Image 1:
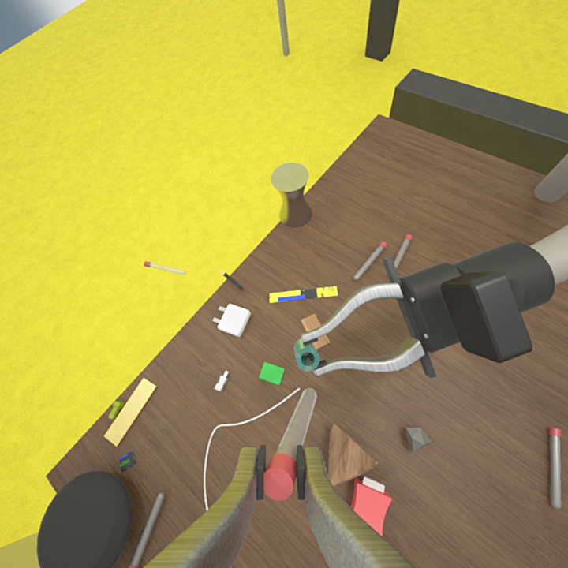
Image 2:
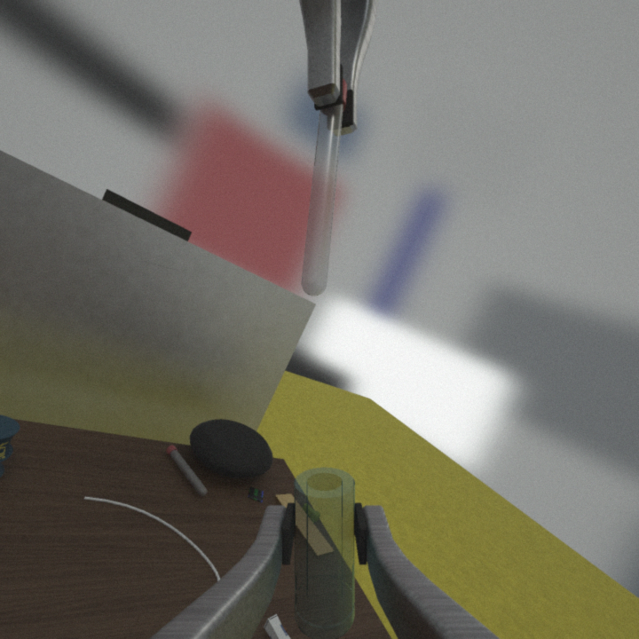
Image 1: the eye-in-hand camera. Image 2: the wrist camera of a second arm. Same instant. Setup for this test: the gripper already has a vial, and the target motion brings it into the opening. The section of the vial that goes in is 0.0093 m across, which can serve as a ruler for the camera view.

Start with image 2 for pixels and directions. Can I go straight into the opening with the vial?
No. Swing the vial's back end 5° left and 12° towards the camera, pivoting on its leading end. Shift the vial 4.2 mm right and 6.2 mm towards the camera. Then slide it straight in.
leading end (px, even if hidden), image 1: (310, 393)
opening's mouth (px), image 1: (307, 359)
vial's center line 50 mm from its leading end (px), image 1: (297, 429)
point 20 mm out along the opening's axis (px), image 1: (310, 365)
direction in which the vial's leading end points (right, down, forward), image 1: [0.20, 0.01, 0.98]
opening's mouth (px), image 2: (324, 481)
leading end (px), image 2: (312, 295)
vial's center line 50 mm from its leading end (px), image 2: (325, 173)
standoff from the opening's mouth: 65.4 mm
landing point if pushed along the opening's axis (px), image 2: (312, 472)
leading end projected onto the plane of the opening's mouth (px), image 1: (303, 366)

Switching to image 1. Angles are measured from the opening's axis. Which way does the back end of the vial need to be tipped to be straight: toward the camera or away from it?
The back end needs to be tipped away from the camera.

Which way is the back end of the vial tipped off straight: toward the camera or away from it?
The back end is tipped toward the camera.
